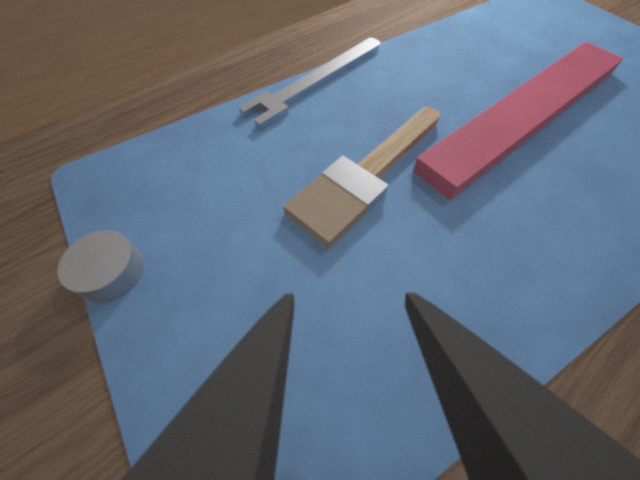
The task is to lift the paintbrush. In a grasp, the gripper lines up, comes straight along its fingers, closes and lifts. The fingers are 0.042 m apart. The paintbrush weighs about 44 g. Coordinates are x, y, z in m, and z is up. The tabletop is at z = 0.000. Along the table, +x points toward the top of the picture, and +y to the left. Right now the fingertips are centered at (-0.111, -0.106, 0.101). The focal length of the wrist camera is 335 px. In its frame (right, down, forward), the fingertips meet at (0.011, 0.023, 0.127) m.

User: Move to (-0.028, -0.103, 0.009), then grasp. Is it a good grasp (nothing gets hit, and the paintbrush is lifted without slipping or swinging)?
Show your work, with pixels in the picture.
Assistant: Open fingertips: (303, 237) and (360, 236)
Their height above the table: 0.009 m
Way in: clear.
The fingers overlap it by 0.006 m from their tips.
They only catch its edge, so the first finger pushes it aside.
Answer: No

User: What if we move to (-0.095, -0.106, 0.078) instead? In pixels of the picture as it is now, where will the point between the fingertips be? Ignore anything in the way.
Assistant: (344, 283)

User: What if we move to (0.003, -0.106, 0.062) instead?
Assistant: (337, 155)
